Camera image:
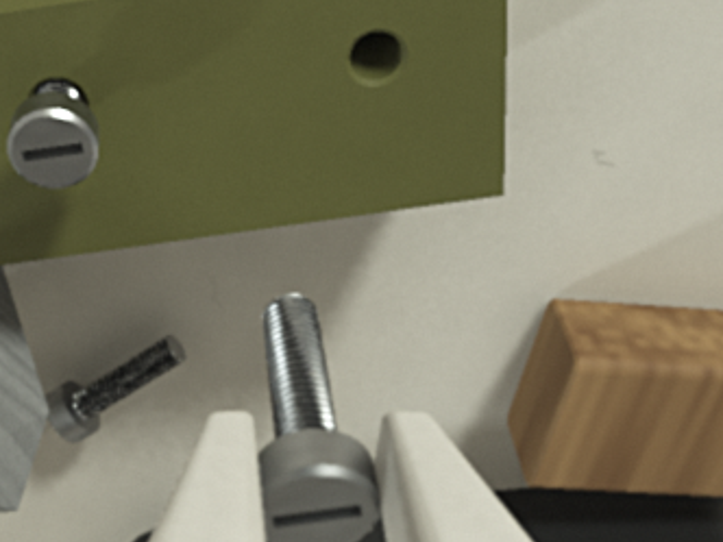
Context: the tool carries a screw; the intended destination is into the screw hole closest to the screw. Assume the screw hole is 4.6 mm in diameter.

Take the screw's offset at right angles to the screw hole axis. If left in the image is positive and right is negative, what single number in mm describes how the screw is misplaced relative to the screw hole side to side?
+11 mm
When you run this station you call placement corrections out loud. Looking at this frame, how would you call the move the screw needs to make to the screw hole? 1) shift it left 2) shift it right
2
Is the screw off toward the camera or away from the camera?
away from the camera
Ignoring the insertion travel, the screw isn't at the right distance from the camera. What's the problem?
It's too far from the camera.
